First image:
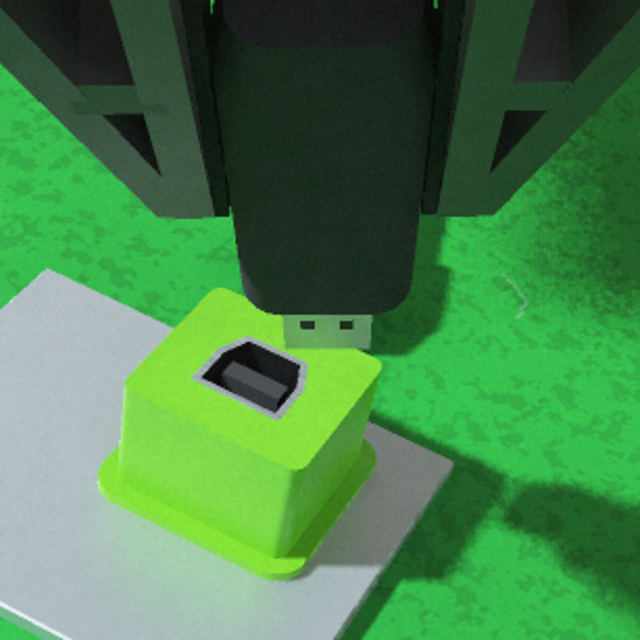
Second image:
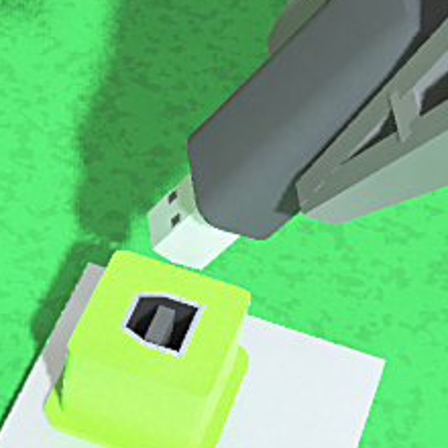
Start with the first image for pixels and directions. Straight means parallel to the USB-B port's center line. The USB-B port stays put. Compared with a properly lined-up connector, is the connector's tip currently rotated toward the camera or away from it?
The tip is rotated 27° away from the camera.
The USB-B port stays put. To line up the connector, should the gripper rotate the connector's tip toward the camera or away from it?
Rotate the tip 27° toward the camera.
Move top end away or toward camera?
away
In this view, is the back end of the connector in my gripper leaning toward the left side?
Yes
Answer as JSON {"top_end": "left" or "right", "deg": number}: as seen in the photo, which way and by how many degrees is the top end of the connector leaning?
{"top_end": "left", "deg": 6}
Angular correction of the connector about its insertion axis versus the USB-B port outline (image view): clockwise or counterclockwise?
clockwise
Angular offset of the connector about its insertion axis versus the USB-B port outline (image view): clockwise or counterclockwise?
counterclockwise
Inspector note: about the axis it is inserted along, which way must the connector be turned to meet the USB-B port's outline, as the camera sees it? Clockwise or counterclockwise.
clockwise
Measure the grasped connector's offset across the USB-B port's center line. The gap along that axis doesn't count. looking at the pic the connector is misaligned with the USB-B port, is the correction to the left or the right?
to the left
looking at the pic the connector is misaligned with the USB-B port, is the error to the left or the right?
to the right
